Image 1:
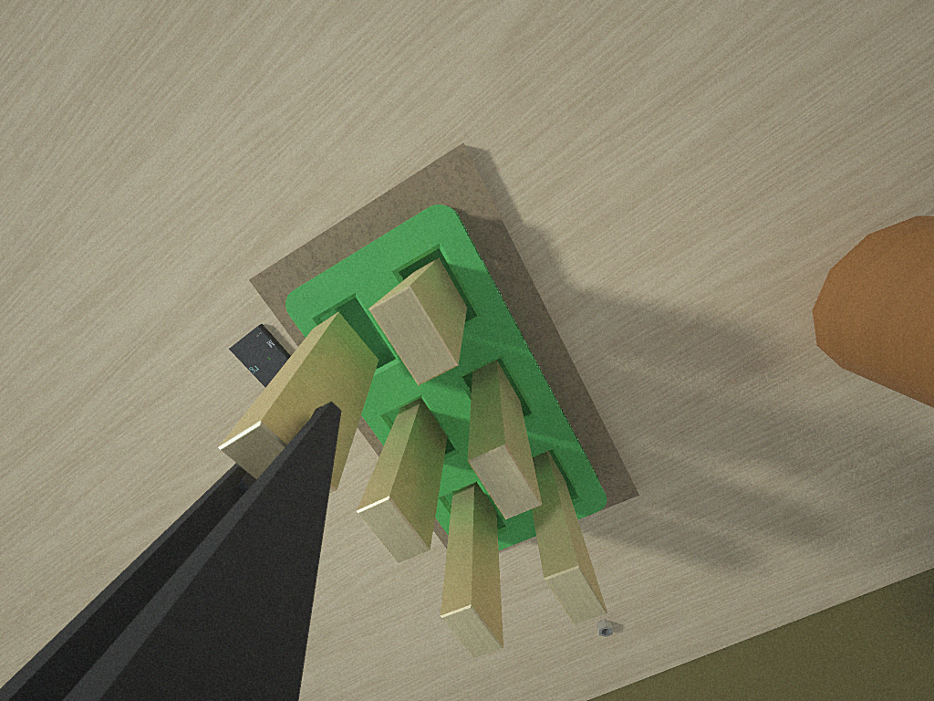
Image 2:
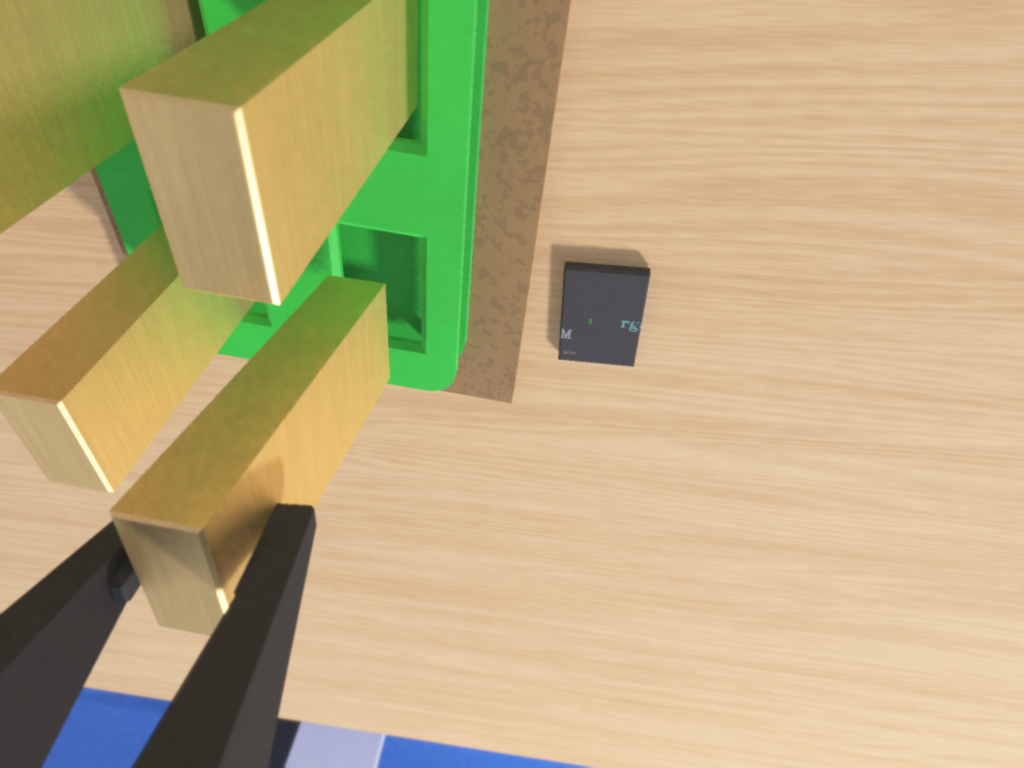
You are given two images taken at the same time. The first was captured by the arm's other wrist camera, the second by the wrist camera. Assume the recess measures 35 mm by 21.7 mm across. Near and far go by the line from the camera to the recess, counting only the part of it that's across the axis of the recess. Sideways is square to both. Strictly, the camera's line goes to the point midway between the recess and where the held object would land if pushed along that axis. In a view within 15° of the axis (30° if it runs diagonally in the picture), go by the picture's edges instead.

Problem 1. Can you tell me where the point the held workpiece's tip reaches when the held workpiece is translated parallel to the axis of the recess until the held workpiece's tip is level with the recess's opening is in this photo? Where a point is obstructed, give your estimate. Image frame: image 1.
(356, 335)
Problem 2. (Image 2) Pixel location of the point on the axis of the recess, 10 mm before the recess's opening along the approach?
(368, 314)
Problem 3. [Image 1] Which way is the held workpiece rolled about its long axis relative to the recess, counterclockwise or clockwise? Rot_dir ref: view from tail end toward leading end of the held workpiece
Counterclockwise
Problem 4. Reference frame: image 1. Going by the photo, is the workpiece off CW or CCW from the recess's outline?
It's off 3° CCW.
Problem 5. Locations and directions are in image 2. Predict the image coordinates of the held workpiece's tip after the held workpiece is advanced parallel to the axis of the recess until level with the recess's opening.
(376, 297)
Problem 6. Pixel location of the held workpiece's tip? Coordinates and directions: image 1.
(347, 344)
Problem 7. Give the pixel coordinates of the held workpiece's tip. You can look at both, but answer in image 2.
(361, 327)
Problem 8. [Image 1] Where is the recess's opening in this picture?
(357, 340)
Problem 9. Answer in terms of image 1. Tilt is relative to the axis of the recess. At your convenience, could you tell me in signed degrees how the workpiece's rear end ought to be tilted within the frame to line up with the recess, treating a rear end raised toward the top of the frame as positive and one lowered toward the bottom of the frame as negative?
+6°
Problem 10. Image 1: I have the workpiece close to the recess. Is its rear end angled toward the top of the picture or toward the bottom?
Bottom
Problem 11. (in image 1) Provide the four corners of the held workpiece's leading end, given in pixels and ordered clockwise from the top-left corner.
(315, 328), (338, 313), (377, 358), (354, 372)
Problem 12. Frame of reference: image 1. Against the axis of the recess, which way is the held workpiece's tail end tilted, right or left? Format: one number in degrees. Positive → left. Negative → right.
-6
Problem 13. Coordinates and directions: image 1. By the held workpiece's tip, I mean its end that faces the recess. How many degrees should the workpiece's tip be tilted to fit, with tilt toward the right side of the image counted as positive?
6°
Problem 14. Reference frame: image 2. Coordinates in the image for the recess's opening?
(379, 291)
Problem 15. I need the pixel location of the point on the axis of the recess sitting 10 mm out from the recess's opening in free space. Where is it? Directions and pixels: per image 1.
(350, 347)
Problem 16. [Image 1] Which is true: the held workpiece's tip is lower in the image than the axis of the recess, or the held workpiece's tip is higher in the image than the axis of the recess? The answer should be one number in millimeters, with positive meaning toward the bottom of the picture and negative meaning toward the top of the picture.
-2.4
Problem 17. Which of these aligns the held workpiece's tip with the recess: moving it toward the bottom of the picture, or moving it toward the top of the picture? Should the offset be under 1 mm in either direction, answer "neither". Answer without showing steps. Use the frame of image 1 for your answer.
Down
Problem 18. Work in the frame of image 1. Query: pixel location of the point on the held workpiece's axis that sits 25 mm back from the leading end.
(332, 371)
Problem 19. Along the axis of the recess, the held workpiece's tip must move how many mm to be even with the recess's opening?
12.7 mm
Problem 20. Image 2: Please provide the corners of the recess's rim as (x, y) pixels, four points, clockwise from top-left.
(333, 226), (420, 240), (420, 348), (345, 335)
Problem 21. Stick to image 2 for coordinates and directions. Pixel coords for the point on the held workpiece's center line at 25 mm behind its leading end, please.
(320, 384)
